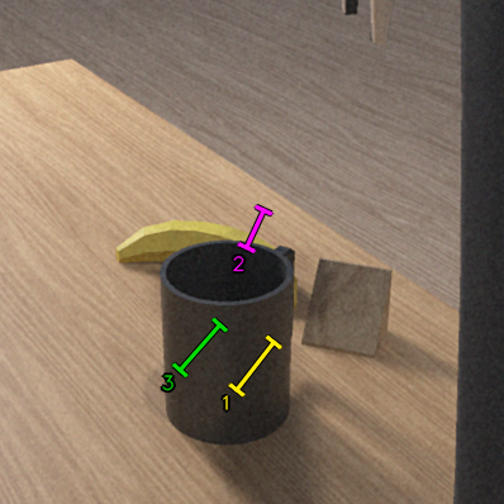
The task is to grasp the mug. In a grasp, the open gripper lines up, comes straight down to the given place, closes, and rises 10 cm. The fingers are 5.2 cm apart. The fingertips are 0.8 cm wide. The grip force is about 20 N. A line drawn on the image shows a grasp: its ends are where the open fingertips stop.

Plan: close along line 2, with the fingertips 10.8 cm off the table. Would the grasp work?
No
